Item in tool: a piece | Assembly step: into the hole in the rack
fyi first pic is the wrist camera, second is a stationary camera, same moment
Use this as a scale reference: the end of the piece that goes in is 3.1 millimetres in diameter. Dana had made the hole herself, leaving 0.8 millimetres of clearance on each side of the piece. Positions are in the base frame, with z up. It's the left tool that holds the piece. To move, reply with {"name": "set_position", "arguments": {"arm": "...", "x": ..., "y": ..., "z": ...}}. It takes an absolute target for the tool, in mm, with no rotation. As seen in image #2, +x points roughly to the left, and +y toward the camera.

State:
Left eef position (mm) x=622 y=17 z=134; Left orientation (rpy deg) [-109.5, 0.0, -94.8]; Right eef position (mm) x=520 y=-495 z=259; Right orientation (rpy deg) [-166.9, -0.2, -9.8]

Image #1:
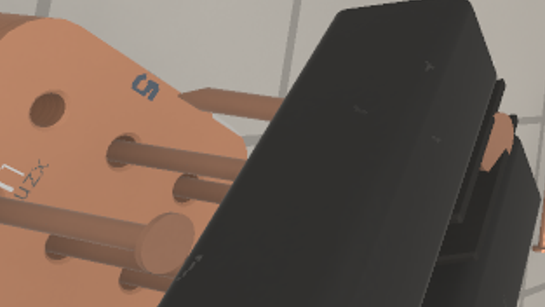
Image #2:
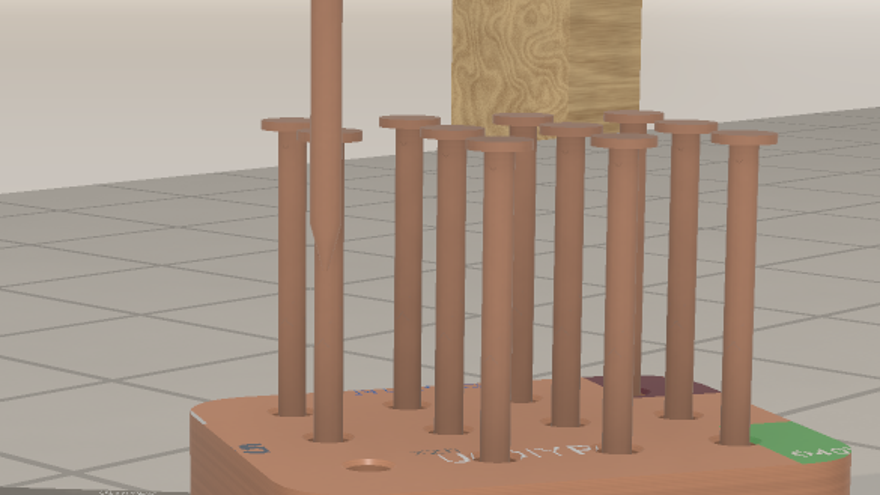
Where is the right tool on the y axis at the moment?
-495 mm
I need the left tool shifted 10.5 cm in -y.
{"name": "set_position", "arguments": {"arm": "left", "x": 622, "y": -88, "z": 134}}
